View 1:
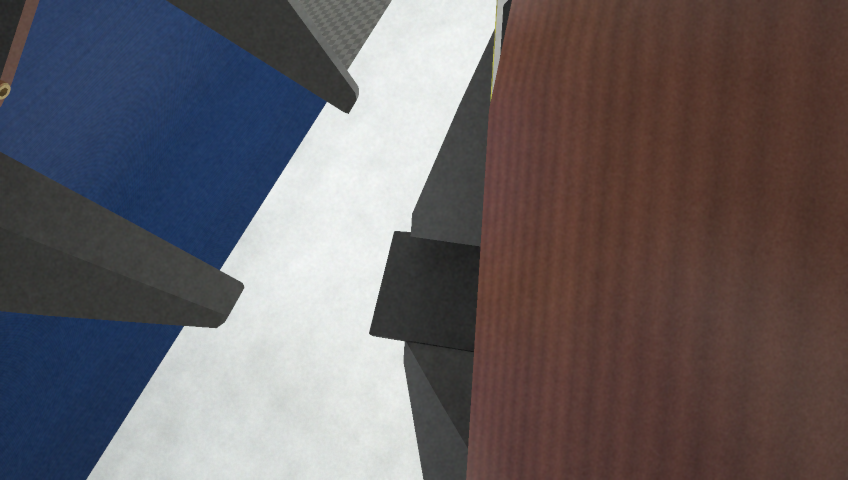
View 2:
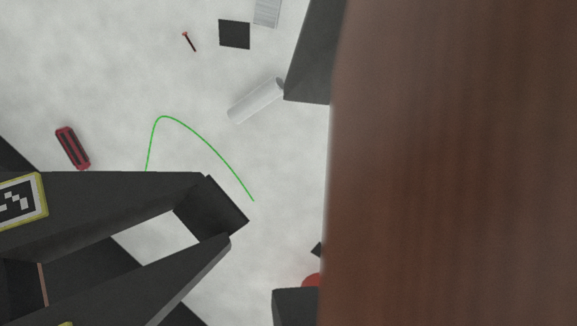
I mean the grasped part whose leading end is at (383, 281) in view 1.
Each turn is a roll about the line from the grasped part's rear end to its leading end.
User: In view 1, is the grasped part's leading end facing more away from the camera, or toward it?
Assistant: Away

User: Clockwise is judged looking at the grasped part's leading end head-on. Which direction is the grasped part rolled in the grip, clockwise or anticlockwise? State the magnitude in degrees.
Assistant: Anticlockwise, 24°
